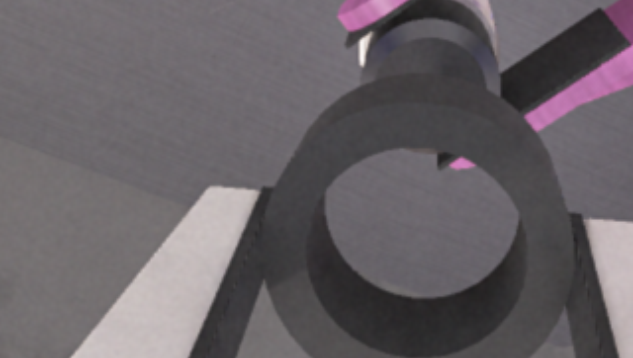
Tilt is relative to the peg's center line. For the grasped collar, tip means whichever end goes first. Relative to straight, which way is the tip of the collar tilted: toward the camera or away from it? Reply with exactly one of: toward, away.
away
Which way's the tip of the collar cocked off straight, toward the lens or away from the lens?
Away
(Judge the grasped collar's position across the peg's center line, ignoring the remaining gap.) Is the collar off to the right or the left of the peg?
It's off to the left.
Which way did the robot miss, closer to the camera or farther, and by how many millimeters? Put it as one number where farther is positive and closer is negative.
+4.6 mm
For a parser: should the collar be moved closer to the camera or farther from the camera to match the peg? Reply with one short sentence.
It should be moved closer to the camera.
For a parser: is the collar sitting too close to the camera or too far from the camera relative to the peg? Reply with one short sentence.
It is too far from the camera.
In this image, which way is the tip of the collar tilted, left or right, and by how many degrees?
Right, 2 degrees
